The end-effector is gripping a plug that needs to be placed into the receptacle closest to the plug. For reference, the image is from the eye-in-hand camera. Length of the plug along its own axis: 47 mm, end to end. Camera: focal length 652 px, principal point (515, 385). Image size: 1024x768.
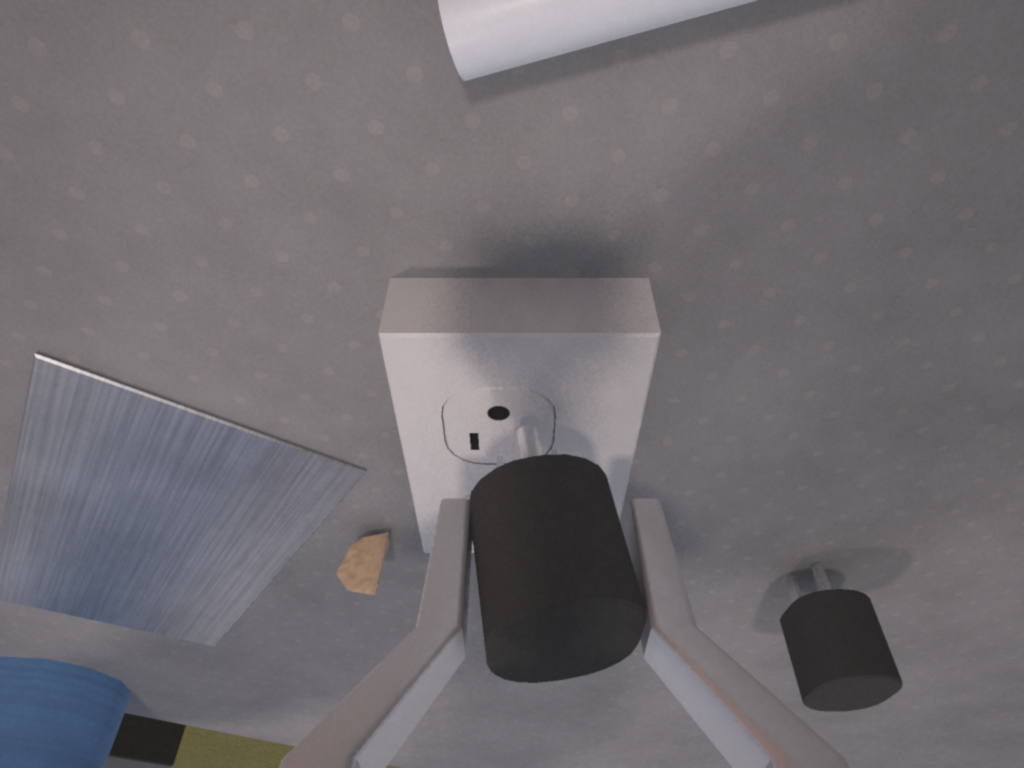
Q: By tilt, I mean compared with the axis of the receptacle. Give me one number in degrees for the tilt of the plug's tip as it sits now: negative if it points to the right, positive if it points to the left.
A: +8°
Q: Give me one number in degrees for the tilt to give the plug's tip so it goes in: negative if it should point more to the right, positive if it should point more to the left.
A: -8°
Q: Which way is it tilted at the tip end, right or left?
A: left
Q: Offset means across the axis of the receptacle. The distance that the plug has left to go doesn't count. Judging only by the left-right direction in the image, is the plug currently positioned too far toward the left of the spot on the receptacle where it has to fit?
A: No
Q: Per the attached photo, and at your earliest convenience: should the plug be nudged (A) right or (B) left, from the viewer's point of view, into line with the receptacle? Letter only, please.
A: B
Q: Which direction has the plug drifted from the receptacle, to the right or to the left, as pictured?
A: It has drifted to the right.
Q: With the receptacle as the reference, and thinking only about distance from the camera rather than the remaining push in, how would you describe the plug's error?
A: Closer to the camera than the target
